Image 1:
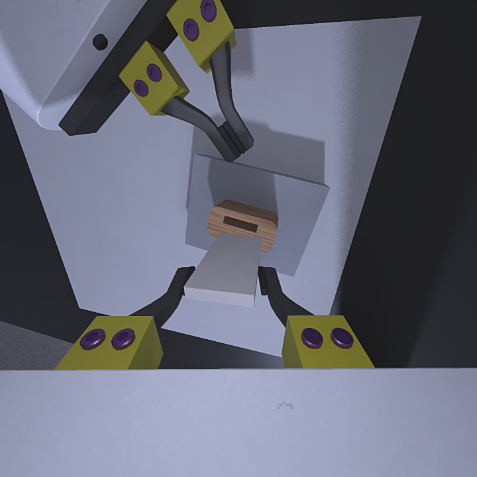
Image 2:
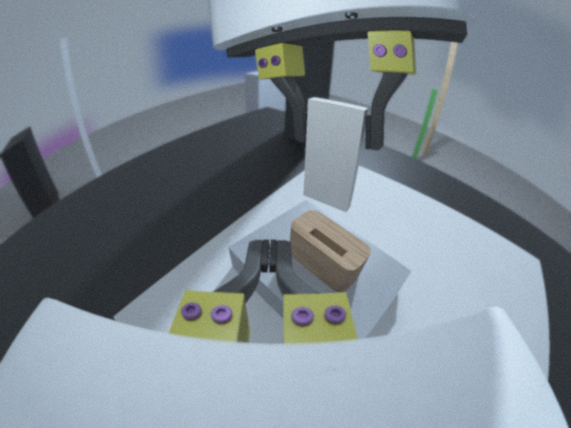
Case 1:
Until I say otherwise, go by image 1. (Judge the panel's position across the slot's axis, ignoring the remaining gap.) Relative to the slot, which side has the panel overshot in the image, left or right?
Right
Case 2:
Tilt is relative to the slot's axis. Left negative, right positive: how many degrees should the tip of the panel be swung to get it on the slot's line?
3.5°
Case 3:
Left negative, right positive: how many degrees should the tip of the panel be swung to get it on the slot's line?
3.5°
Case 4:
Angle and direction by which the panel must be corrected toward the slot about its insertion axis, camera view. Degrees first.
11.3° clockwise
